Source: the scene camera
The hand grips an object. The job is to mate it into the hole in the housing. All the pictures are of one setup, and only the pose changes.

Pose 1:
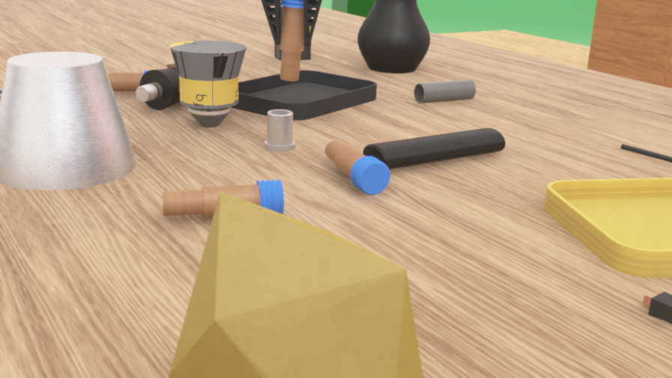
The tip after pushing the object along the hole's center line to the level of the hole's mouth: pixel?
(288, 111)
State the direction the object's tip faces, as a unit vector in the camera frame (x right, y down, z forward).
[-0.10, 0.92, 0.37]
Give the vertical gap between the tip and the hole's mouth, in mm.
24

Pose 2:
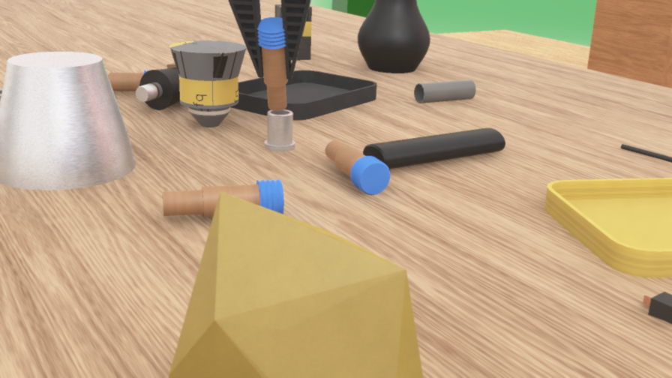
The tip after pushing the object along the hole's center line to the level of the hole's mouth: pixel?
(277, 112)
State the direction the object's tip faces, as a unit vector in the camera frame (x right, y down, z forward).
[0.01, 0.78, 0.62]
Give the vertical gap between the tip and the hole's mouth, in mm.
4

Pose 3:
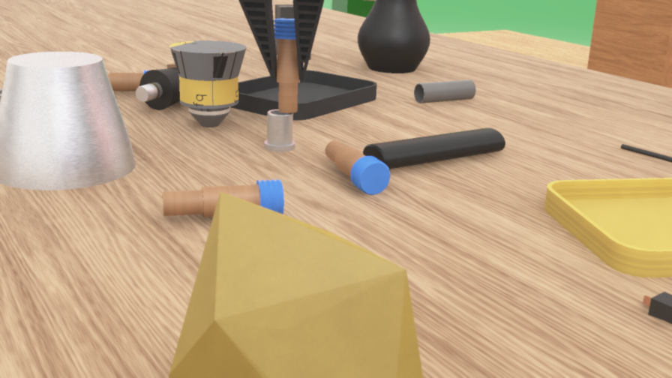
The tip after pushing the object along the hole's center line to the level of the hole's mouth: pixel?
(287, 112)
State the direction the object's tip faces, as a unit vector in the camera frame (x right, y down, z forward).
[-0.03, 0.97, 0.25]
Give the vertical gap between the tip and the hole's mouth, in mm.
1

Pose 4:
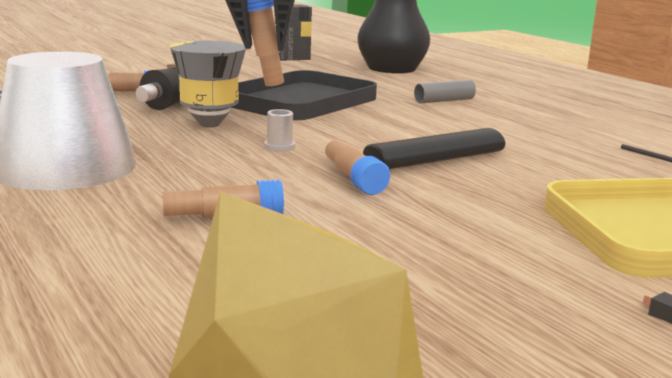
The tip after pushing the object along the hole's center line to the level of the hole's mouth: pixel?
(274, 118)
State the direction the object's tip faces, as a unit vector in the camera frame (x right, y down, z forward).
[0.17, 0.92, 0.35]
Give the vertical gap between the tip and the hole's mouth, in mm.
24
